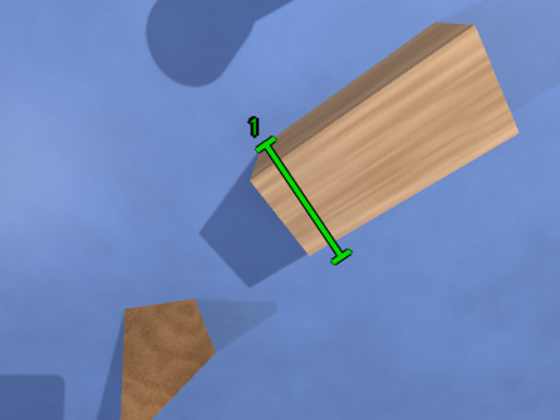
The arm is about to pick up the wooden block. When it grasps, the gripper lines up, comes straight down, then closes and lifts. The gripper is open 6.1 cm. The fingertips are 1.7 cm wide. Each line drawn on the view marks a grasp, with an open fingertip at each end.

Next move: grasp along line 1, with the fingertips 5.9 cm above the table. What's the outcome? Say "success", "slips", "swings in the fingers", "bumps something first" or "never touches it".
never touches it
